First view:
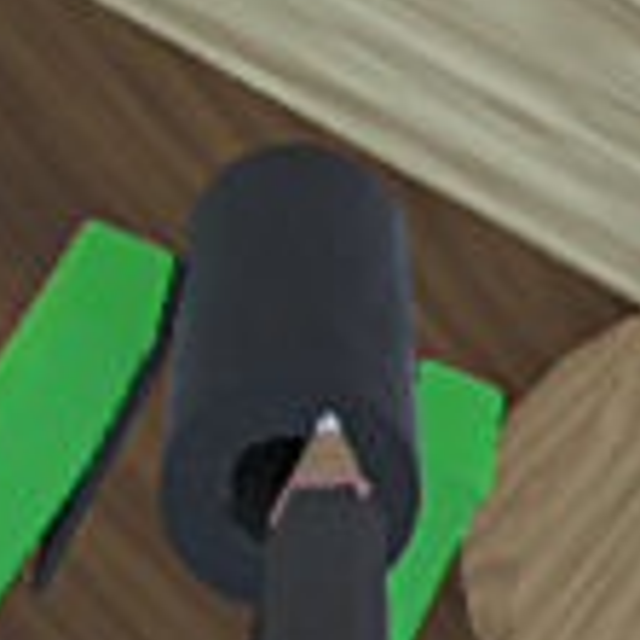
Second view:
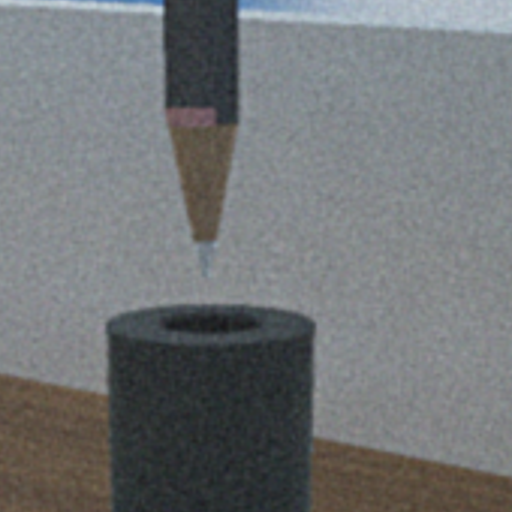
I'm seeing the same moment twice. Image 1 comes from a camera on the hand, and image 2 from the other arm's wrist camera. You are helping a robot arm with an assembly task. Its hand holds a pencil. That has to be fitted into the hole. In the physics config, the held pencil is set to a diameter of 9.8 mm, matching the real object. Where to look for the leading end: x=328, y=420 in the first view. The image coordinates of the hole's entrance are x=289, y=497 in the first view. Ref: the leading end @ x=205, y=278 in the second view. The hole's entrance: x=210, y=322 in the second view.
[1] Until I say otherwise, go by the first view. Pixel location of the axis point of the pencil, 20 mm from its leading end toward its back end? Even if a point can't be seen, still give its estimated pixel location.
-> x=326, y=533

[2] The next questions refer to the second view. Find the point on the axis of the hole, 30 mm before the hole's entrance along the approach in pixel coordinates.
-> x=210, y=42

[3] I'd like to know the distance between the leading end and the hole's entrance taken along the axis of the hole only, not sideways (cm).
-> 0.3

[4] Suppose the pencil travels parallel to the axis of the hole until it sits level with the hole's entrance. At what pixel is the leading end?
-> x=205, y=306

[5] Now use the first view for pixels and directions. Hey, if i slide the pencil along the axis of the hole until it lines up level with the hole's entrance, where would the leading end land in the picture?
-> x=328, y=402

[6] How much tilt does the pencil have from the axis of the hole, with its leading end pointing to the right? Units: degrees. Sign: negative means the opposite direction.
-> 1

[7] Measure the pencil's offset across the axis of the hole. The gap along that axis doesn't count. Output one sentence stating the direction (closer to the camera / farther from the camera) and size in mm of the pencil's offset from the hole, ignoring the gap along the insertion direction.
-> The pencil is 9 mm closer to the camera.

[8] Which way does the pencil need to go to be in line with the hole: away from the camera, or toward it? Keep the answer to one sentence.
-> It needs to go away from the camera.

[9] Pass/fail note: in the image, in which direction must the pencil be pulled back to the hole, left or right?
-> Left

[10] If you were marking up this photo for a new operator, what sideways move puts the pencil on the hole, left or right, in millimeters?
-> Left, 3 mm
